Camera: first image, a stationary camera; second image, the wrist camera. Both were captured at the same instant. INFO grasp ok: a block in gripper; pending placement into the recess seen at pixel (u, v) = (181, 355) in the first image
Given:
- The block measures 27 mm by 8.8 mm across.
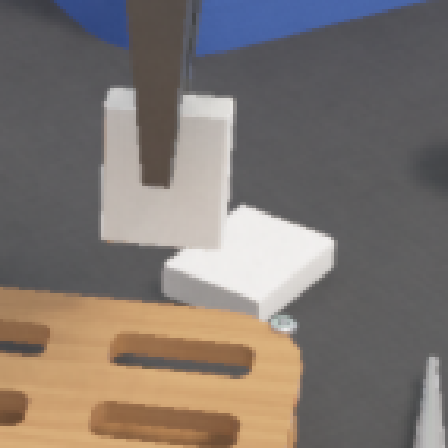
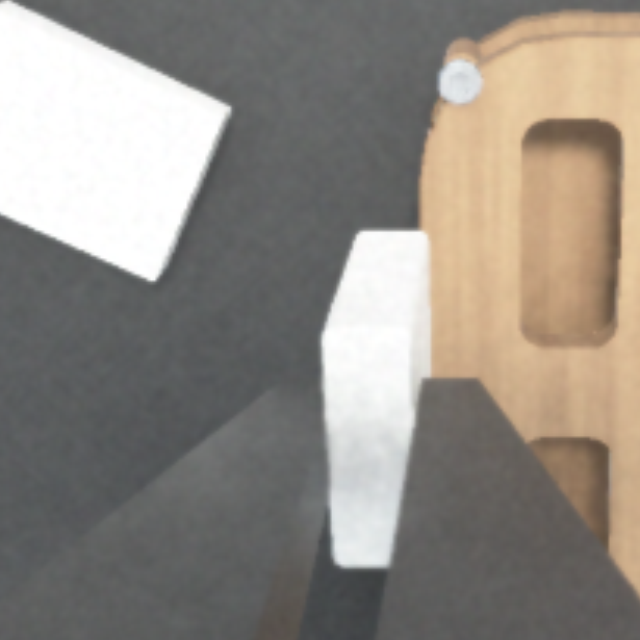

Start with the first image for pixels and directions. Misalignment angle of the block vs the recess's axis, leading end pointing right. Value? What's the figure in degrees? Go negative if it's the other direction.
0
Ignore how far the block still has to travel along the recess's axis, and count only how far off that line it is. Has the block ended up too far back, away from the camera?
Yes
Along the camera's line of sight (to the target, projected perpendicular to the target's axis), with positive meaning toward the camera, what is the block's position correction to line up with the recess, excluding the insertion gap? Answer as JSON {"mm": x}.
{"mm": 23.1}
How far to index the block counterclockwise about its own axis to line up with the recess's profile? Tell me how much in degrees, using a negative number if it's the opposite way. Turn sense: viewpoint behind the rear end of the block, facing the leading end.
0
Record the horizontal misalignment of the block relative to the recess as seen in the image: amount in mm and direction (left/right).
5.3 mm left
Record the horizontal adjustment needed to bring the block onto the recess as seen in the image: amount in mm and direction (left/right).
5.3 mm right
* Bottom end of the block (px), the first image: (163, 236)
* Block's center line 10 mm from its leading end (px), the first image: (165, 197)
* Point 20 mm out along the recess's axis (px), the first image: (185, 277)
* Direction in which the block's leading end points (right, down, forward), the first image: [0.02, 0.80, 0.60]
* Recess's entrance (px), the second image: (570, 237)
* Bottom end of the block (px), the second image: (395, 334)
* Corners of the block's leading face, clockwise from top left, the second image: (355, 229), (428, 230), (432, 433), (363, 433)
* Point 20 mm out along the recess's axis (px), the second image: (577, 286)
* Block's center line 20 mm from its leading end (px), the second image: (381, 399)
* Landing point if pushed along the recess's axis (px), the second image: (404, 292)
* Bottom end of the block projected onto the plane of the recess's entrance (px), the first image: (160, 297)
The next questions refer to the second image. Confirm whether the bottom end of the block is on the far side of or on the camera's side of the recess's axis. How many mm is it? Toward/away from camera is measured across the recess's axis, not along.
8.7 mm to the far side
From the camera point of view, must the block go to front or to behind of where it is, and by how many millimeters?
To front, 8.7 mm
